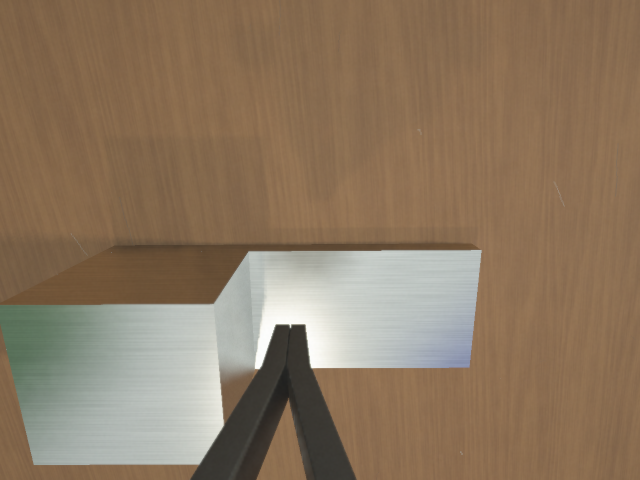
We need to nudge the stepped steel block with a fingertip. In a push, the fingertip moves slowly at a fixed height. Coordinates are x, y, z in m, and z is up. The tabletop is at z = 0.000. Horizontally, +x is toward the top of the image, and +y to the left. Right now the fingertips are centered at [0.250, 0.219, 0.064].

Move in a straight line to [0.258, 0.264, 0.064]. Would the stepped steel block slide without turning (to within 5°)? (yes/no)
no

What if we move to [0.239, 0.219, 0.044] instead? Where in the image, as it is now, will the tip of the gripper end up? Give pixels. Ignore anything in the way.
[295, 341]
